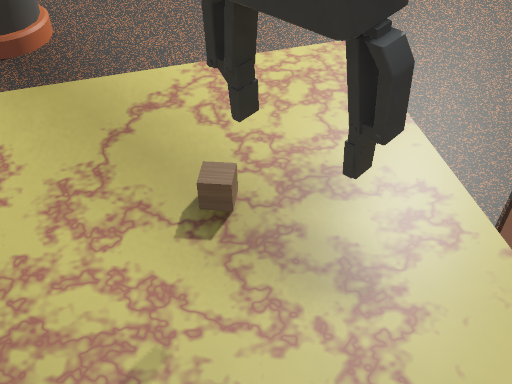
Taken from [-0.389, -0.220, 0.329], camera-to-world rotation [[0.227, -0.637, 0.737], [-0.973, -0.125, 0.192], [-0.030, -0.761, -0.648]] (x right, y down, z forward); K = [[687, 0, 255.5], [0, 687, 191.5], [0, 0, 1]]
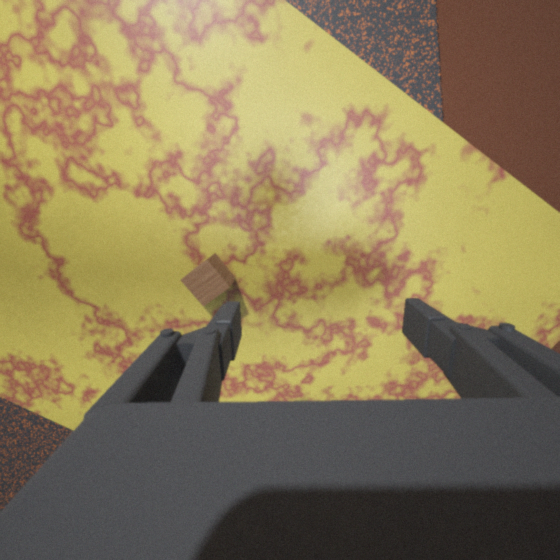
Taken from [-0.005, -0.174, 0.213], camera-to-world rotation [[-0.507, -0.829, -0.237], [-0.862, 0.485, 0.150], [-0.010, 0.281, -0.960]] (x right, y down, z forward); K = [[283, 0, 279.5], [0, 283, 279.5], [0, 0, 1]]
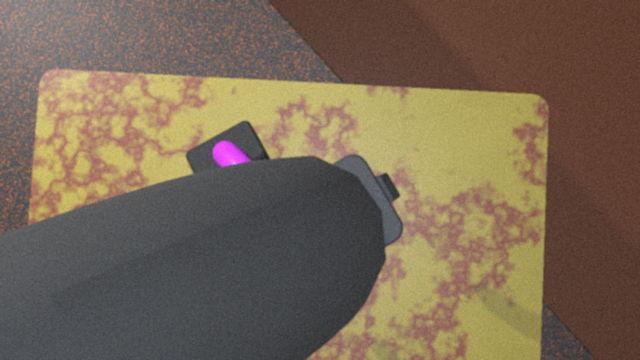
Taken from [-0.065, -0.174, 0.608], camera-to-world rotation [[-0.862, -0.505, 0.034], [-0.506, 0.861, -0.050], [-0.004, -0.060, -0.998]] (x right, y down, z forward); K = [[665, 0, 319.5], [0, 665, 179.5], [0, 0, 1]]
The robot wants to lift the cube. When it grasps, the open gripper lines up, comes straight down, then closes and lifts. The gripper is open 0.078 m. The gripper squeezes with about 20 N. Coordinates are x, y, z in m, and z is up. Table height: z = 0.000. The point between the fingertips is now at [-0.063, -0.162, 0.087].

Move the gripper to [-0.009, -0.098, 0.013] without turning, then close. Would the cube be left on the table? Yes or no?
Yes

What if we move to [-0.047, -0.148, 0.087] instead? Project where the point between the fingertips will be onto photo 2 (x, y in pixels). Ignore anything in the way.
[280, 303]

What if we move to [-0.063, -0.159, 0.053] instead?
[309, 296]

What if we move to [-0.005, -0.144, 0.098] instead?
[217, 236]

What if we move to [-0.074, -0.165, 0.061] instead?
[328, 312]
